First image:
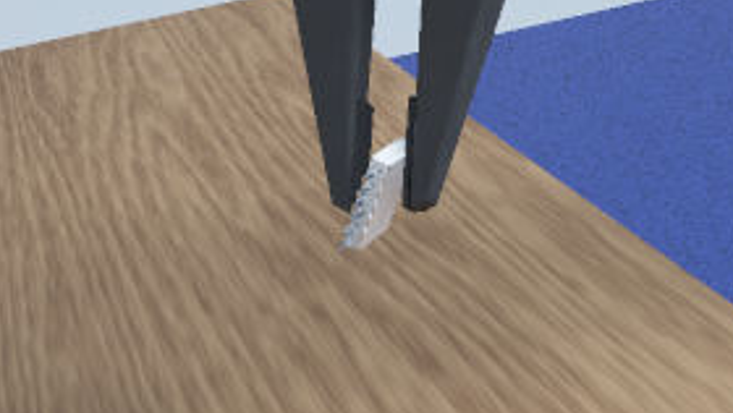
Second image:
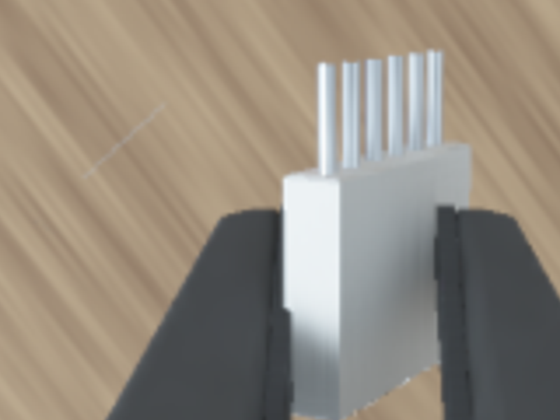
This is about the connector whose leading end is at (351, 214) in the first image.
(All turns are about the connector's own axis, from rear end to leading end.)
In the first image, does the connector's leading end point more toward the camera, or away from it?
toward
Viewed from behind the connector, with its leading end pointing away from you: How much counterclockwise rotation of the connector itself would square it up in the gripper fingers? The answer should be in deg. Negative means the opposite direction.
-29.0
